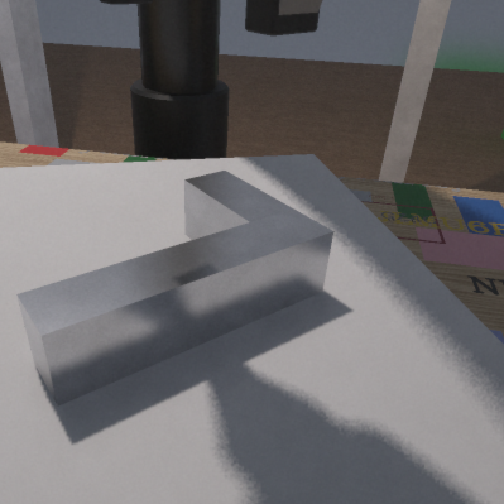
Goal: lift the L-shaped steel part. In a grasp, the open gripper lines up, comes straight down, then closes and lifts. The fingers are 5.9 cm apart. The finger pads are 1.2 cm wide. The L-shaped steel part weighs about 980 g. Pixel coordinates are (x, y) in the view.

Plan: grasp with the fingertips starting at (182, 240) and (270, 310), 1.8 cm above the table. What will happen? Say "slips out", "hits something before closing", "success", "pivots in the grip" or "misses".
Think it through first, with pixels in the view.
Way in: clear.
The fingers overlap it by 1.2 cm from their tips.
Width at the pads: 2.3 cm
Once gripped, the pads press on it head-on.
Weight: about 980 g
Center of mass: (207, 268), 1.2 cm horizontally from the middle of where it's gripped
The pads can hold that.
Answer: success
